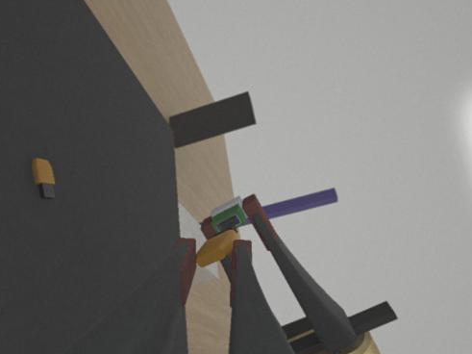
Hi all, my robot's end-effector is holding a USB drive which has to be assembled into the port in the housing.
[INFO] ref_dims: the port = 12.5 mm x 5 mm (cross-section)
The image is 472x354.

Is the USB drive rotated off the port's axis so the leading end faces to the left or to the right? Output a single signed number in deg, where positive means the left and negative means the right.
-9
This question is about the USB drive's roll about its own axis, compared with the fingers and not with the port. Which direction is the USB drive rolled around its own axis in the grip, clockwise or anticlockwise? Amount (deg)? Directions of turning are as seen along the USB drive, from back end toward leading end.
anticlockwise, 30°
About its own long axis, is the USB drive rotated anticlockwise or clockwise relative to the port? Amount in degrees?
0°
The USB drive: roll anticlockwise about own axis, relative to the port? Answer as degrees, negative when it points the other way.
0
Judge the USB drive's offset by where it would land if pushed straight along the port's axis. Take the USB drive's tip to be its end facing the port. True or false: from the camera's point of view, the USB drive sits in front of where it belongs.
False
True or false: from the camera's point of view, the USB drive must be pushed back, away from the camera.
False
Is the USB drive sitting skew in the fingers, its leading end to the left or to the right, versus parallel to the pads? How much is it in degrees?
right, 9°
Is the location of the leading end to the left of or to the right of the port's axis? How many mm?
left, 0.2 mm
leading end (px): (226, 232)
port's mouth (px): (228, 223)
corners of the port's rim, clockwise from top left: (216, 225), (236, 214), (240, 222), (220, 232)
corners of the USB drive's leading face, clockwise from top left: (214, 233), (234, 224), (238, 232), (219, 240)
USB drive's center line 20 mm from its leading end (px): (217, 247)
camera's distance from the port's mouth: 19.3 cm
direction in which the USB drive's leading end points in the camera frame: [0.20, -0.27, 0.94]
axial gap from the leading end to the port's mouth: 6.9 mm
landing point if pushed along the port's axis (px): (227, 228)
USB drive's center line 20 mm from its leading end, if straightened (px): (224, 248)
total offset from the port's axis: 2.6 mm
